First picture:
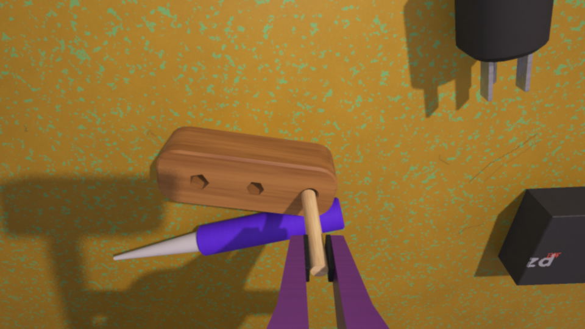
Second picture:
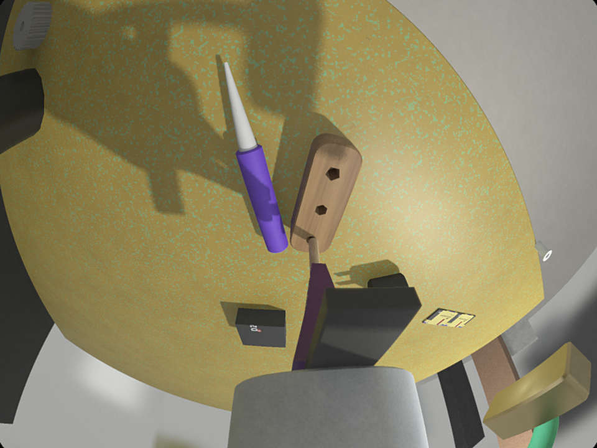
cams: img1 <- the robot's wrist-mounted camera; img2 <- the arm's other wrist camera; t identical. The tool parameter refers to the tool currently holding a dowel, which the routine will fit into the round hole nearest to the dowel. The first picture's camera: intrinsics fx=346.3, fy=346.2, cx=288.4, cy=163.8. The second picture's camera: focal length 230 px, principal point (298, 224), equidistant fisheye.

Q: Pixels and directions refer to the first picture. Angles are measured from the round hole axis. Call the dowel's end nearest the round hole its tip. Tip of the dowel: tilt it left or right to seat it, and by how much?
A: Right by 2°
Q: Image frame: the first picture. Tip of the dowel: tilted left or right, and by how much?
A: Left by 2°
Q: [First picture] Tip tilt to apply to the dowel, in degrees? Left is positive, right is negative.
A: -2°
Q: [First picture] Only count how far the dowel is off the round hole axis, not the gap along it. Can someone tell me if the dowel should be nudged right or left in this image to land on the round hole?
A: It should be nudged right.
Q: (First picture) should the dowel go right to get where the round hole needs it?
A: yes
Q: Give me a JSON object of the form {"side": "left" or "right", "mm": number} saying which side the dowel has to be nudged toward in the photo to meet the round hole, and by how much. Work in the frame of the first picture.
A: {"side": "right", "mm": 0.7}
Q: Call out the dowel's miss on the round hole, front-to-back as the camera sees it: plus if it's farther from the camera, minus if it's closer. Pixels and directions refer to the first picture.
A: -1.5 mm
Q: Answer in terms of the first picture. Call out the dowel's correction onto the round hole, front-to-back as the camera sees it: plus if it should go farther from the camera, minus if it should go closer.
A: +1.5 mm
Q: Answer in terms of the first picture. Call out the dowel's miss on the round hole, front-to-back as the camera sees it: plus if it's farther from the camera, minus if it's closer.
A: -1.5 mm
